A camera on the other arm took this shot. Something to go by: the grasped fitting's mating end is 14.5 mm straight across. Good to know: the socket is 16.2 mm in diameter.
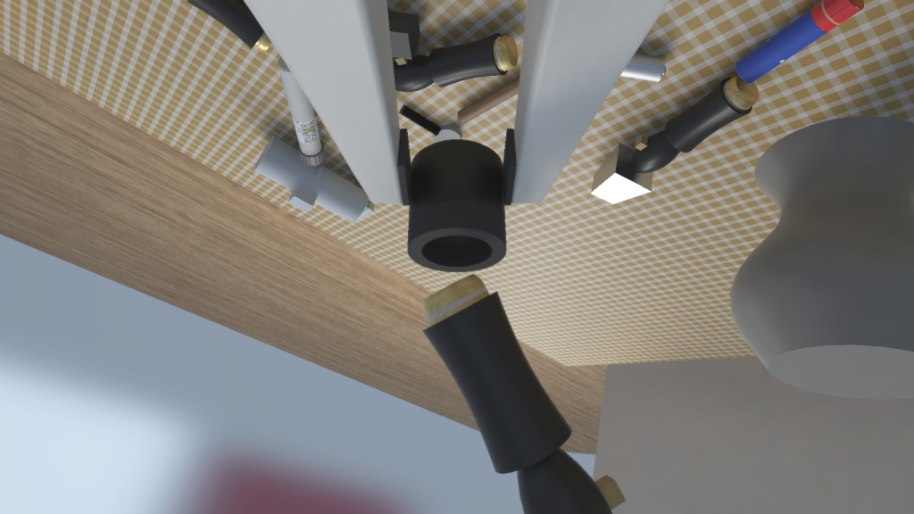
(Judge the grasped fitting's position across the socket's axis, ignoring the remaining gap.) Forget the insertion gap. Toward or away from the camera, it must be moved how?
Away from the camera
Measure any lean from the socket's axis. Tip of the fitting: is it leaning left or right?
Left.
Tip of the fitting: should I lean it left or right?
Right.
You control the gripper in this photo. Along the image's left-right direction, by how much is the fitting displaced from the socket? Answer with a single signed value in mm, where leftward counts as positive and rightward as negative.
+2.0 mm
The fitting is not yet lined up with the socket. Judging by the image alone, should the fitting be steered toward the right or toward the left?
Toward the right
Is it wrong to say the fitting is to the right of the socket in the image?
Yes
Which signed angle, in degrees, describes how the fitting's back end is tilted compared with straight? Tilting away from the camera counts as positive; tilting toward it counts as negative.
+20°
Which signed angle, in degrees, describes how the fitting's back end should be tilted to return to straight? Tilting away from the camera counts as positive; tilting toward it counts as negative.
-20°
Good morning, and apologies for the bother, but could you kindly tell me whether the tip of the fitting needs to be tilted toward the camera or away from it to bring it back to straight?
Away
